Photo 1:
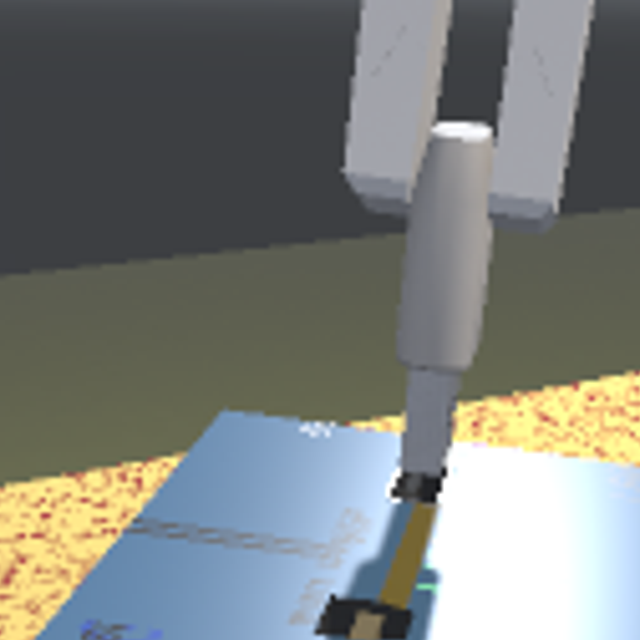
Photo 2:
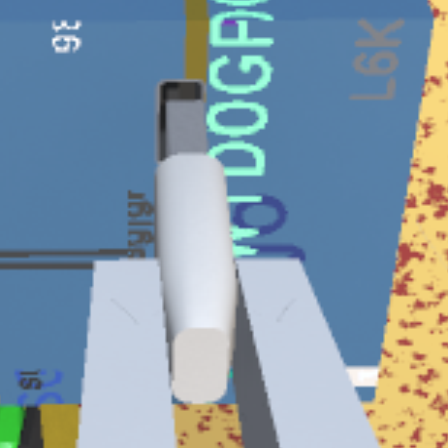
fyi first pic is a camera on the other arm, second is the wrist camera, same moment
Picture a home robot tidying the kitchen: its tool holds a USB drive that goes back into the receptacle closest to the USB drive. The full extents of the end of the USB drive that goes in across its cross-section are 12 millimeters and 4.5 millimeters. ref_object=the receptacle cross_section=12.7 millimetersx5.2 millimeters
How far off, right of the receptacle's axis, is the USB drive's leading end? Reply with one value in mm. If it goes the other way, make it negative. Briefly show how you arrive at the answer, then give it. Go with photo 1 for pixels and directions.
Leading end at (426, 457), receptacle at (420, 481)
Gap along the axis ≈ 2.9 mm
Pushed straight in, it lands at (423, 481)
Its miss has a component of 3.0 px right
Scale that way ≈ 9.14 px/mm
Offset = 3.0 / 9.14 = 0.3 mm
So: 0.3
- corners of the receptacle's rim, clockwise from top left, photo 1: (404, 460), (450, 466), (437, 504), (388, 497)
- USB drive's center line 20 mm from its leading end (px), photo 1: (445, 280)
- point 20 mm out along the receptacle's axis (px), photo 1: (440, 306)
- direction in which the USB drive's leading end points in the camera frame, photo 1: [-0.14, 0.95, 0.27]
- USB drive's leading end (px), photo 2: (183, 138)
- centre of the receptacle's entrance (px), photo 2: (180, 123)
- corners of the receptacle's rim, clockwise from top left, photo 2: (159, 82), (202, 82), (199, 162), (158, 162)
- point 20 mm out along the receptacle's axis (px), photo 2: (188, 235)
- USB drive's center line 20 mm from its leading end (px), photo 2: (192, 253)
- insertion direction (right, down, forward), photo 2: [0.00, -0.59, 0.81]
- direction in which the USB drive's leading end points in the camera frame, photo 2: [0.00, -0.59, 0.81]
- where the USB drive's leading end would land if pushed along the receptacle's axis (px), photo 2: (182, 123)
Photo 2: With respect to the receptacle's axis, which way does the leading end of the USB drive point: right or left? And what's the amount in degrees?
0°
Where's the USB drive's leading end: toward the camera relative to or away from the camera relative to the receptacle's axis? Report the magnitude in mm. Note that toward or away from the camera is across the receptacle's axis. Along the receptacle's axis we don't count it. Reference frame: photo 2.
0.0 mm
